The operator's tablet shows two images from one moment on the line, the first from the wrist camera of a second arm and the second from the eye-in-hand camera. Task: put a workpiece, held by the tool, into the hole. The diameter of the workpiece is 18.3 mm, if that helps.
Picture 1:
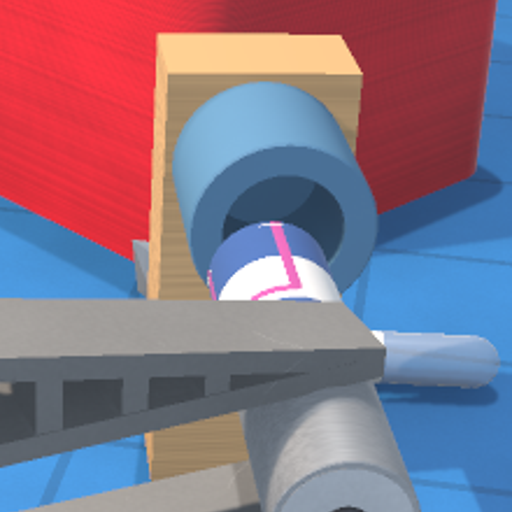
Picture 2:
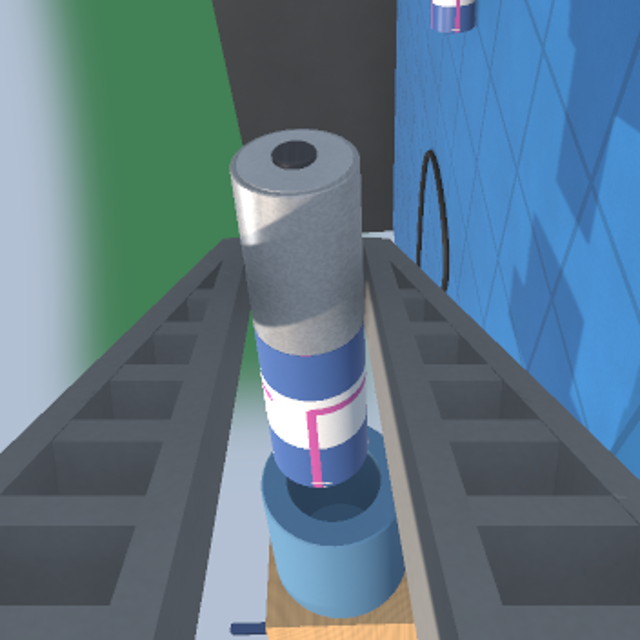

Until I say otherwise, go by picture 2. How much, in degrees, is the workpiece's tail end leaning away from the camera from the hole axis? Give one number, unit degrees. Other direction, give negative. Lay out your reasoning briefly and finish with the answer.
If it were straight, the workpiece would be seen about 36° from end-on
It's seen about 36° from end-on
Its tail end leans 36 - 36 = 0°
Final answer: 0

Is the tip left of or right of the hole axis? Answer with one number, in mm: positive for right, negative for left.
-2.0

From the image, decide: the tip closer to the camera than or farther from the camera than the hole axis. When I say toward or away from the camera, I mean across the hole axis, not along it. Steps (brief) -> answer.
Picture 2: tip at (320, 446), hole at (333, 477)
Picture 1: tip at (267, 274), hole at (283, 232)
Let g be the gap along the axis, d the offset away from picture 2's camera, and s the offset to the right in picture 2
s ≈ -2.0 mm
In picture 2 it looks 5.9 mm out along the axis: 0.56 g + 0.83 d + 0.01 s = 5.9
In picture 1 it looks -4.5 mm across the axis (right is positive): 0.96 d - 0.3 s = -4.5
Solving: g = 18.4 mm, d = -5.3 mm
Final answer: closer
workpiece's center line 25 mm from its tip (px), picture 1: (292, 357)
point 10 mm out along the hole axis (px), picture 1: (293, 259)
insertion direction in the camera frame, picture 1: [-0.08, -0.43, 0.90]
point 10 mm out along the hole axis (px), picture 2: (330, 449)
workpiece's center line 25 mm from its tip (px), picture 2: (312, 356)
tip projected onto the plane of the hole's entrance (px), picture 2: (326, 501)
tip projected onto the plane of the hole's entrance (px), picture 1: (251, 223)
